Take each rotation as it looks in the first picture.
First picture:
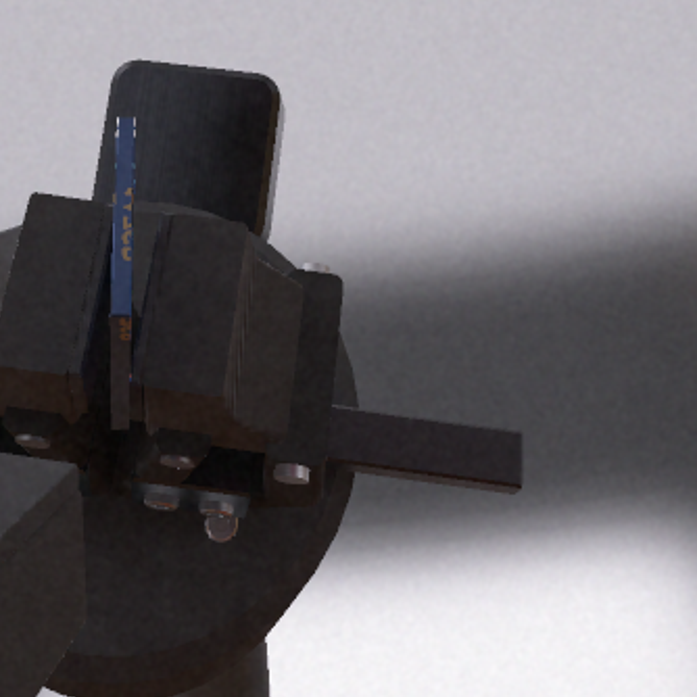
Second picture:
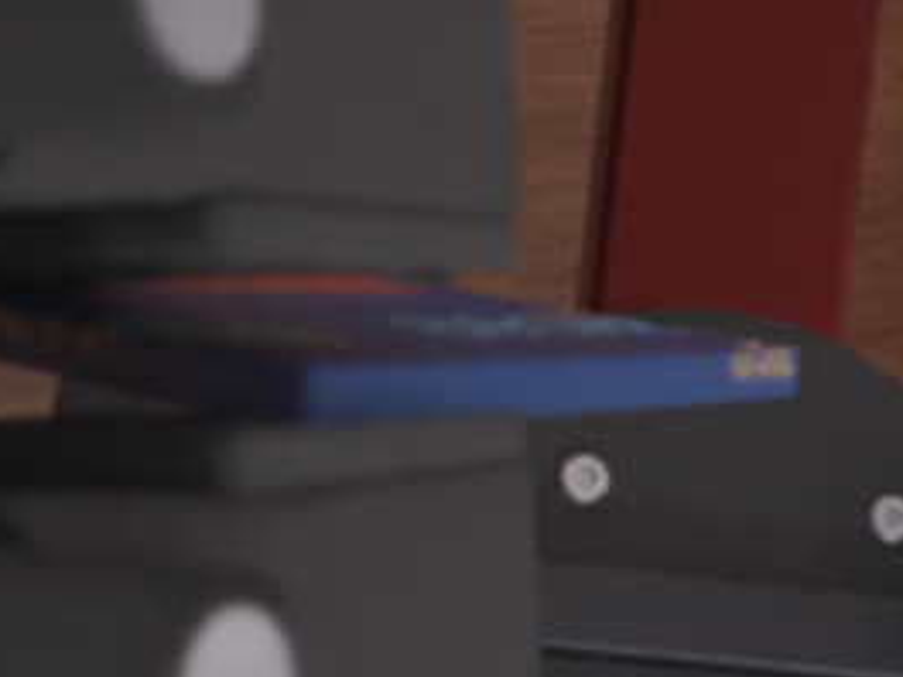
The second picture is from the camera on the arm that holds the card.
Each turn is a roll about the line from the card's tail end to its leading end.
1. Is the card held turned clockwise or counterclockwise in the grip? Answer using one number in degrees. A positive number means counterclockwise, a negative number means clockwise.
9.9
